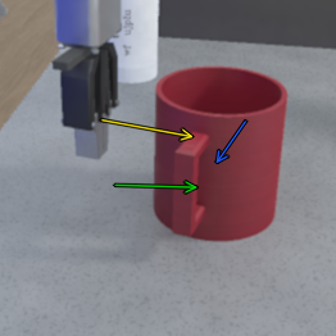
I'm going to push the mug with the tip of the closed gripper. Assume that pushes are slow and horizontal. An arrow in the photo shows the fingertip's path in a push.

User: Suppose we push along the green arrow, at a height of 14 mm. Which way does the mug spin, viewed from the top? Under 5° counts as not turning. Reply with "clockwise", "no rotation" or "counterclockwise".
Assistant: clockwise
